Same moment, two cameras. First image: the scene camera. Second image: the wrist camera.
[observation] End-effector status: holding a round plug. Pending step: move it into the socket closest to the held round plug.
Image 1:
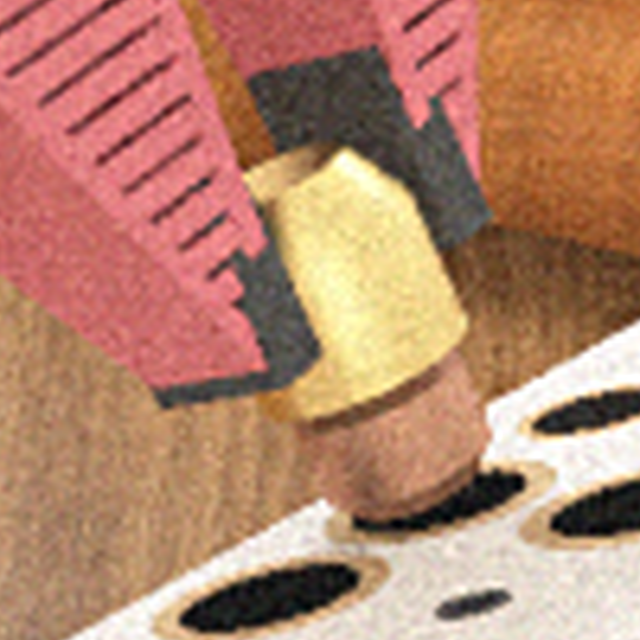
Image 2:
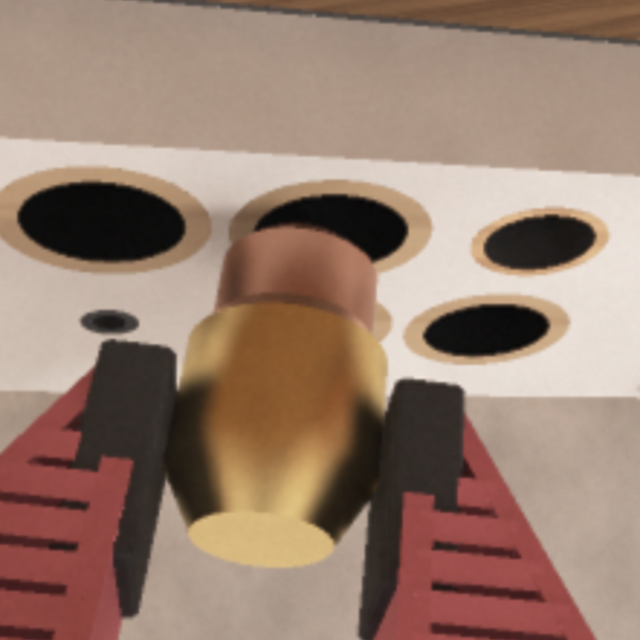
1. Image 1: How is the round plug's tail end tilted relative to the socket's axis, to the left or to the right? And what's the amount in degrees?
left, 10 degrees
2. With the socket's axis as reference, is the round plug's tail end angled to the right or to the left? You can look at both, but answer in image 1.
left
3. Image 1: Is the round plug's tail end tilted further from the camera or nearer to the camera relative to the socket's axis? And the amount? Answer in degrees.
nearer, 2 degrees
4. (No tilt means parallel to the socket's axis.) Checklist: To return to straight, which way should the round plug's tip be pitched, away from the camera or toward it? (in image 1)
The tip should be pitched 2° toward the camera.
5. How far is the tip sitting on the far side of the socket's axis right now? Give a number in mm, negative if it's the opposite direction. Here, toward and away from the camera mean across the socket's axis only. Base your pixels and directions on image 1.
-3
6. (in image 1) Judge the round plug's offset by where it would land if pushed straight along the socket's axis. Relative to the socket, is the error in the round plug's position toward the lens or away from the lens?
Toward the lens
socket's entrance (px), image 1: (439,501)
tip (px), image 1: (420,489)
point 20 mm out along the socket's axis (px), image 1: (392,312)
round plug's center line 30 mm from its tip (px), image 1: (298,222)
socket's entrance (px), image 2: (331,234)
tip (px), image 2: (303,256)
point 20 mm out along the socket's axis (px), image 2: (336,391)
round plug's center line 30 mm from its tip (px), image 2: (268,492)
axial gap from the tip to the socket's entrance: 3 mm
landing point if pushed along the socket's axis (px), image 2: (302,237)
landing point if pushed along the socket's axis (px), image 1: (426,513)
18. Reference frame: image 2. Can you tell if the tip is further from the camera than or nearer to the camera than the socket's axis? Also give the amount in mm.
further, 1 mm
